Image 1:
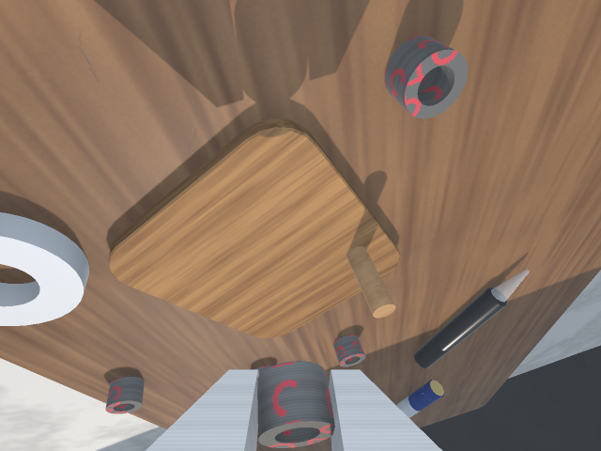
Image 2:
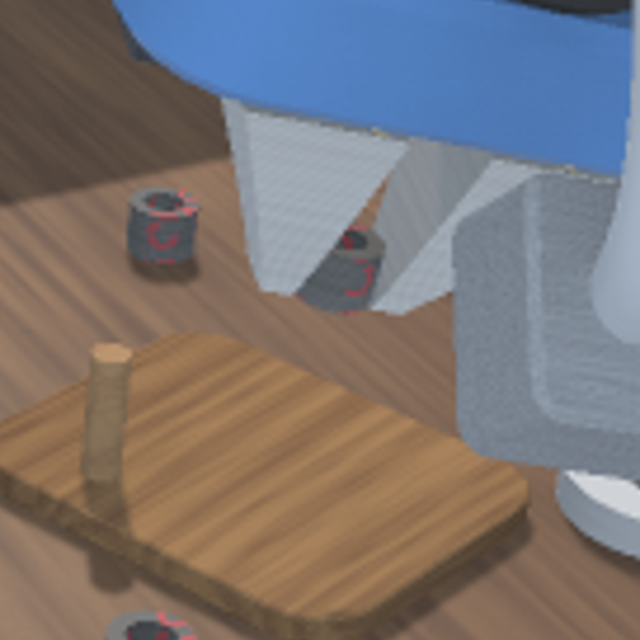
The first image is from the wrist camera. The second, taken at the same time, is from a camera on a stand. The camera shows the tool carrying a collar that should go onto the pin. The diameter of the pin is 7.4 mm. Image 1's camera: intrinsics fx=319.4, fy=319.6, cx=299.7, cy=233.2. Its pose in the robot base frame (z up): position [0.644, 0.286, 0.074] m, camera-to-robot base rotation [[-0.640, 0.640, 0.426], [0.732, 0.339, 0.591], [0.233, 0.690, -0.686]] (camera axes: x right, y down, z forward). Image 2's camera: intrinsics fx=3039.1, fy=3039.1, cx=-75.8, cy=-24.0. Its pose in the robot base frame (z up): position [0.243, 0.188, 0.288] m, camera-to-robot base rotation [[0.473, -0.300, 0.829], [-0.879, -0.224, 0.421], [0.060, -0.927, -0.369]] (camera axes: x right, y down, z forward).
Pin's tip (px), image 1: (384,311)
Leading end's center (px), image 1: (291,376)
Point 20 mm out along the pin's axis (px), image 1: (415,376)
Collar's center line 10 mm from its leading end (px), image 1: (297,429)
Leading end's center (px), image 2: (328,293)
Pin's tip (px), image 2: (111,353)
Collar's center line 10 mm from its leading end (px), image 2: (342,242)
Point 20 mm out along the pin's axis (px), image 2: (121,251)
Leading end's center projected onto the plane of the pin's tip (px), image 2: (317,388)
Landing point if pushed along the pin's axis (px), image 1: (275,303)
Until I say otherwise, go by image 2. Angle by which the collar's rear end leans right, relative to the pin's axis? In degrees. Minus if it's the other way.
+7.3
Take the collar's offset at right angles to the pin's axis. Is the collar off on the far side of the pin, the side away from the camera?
No
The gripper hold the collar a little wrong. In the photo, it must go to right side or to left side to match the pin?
Left side
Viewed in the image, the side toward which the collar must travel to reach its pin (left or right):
Left
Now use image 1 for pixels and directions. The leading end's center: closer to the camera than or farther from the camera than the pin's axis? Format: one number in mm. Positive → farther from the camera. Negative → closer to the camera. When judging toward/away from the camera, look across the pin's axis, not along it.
-24.2
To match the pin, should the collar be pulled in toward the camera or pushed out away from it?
Pushed out
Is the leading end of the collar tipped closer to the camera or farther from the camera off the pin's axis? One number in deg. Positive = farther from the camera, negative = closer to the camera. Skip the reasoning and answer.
+4.6
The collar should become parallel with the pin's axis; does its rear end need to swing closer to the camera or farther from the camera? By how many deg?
Farther, 4.6 degrees
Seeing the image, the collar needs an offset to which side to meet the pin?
The right
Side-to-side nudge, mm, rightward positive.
27.3 mm
